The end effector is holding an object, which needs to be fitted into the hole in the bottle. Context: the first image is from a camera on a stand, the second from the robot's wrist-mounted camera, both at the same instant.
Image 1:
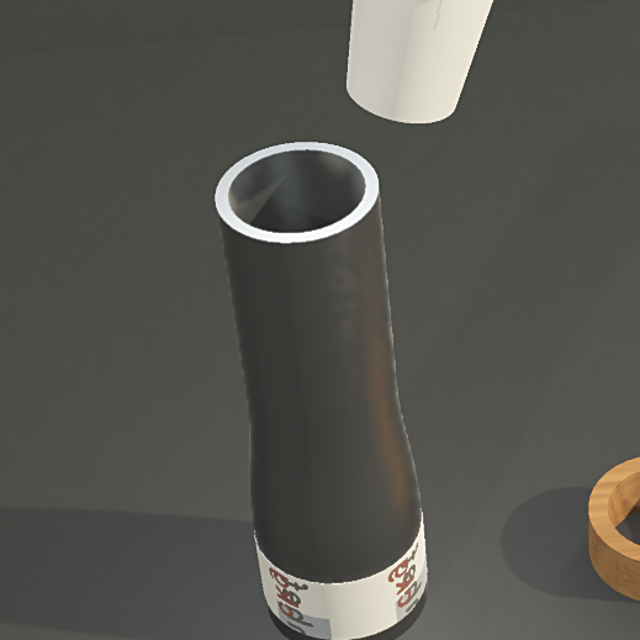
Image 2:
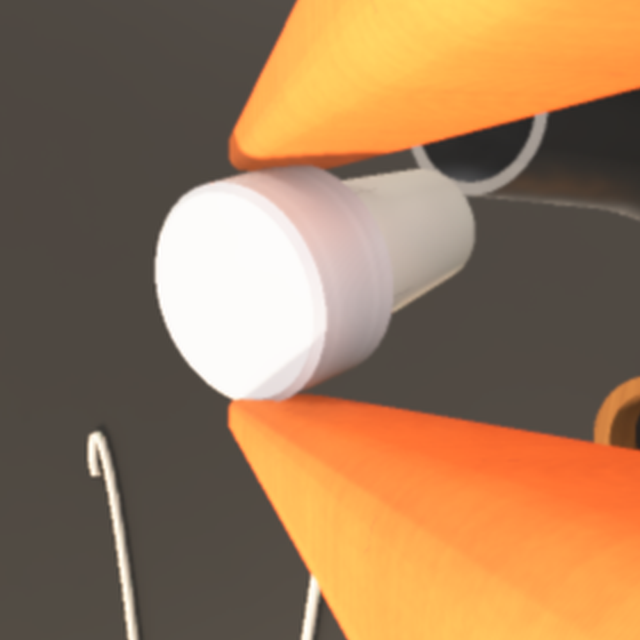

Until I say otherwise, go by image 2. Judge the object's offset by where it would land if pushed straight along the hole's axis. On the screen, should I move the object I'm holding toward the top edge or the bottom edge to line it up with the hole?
top
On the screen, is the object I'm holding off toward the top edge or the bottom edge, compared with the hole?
bottom
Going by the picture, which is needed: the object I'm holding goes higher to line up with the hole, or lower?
higher
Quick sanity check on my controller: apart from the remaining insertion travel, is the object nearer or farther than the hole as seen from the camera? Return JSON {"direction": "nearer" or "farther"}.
{"direction": "nearer"}
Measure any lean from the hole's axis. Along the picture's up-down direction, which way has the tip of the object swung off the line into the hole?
Upward
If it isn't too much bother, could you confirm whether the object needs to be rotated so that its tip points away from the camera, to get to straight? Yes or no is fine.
No
